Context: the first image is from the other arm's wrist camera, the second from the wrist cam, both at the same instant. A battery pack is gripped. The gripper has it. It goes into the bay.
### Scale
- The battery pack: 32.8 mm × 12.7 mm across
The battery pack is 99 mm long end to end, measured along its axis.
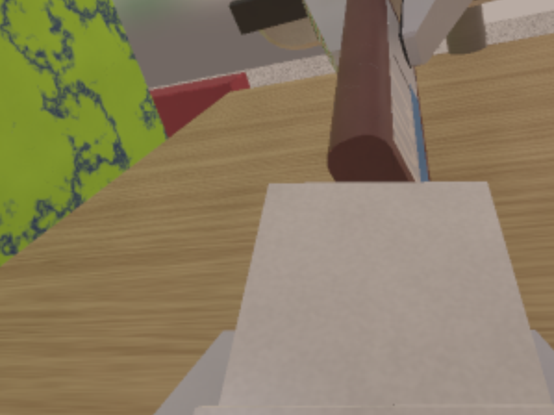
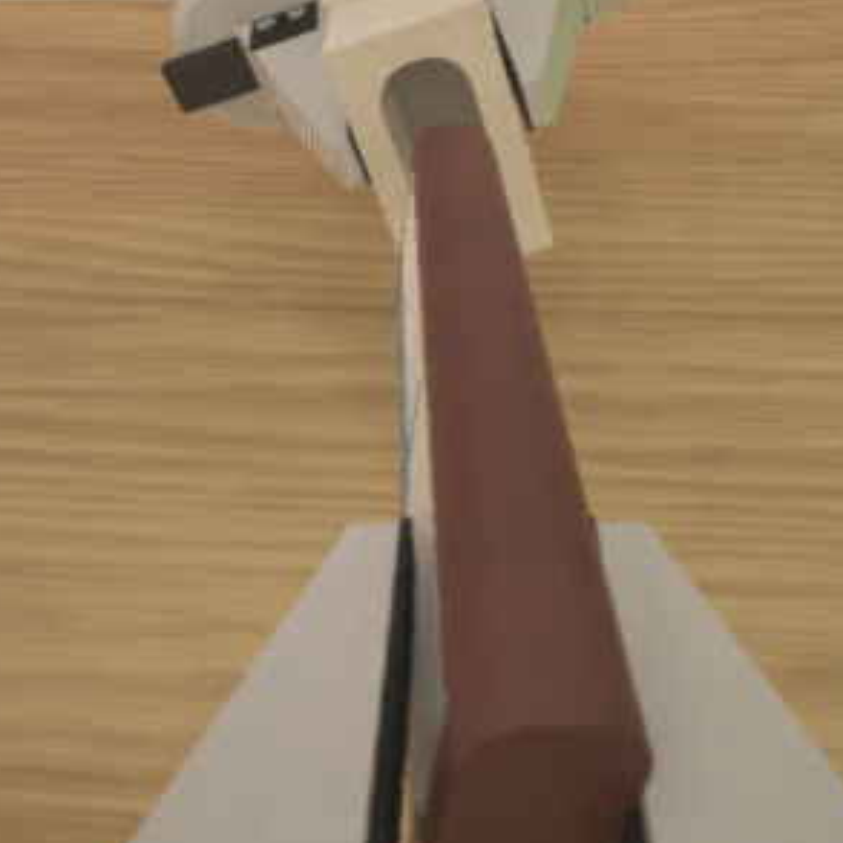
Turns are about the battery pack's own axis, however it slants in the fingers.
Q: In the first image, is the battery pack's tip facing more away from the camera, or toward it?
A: Toward
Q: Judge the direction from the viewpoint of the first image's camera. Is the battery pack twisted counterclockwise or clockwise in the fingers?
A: Counterclockwise
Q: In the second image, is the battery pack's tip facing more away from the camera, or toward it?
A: Away
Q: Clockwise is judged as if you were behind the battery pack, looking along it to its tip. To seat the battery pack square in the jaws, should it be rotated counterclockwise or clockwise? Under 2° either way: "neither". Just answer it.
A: Counterclockwise
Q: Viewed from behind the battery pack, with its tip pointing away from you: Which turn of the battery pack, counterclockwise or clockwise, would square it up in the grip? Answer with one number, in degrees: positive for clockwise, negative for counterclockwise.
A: -9
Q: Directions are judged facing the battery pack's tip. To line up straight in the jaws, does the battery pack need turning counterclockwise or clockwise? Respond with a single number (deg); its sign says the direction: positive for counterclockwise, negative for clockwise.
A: -9
